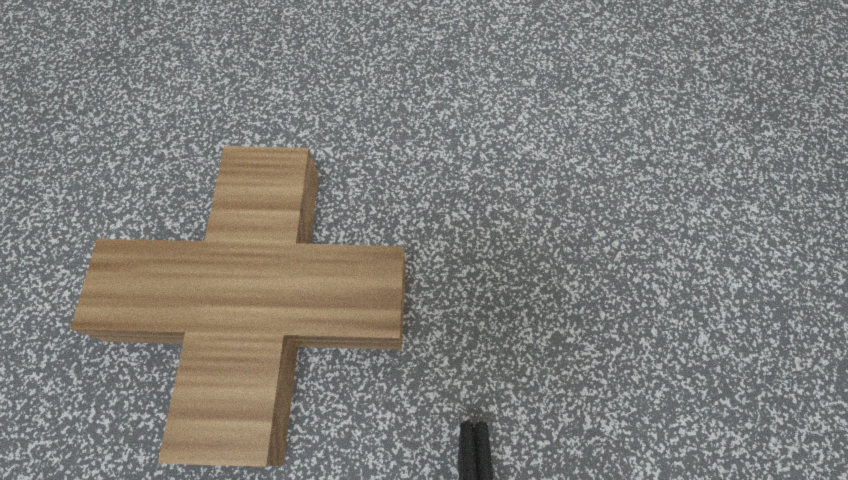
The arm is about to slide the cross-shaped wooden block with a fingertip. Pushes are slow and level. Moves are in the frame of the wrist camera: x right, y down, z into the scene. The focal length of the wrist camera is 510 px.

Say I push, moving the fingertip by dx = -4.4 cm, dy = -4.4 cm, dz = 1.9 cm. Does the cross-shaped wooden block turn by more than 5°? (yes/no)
yes

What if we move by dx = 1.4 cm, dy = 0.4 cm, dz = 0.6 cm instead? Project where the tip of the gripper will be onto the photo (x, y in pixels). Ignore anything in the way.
[518, 444]
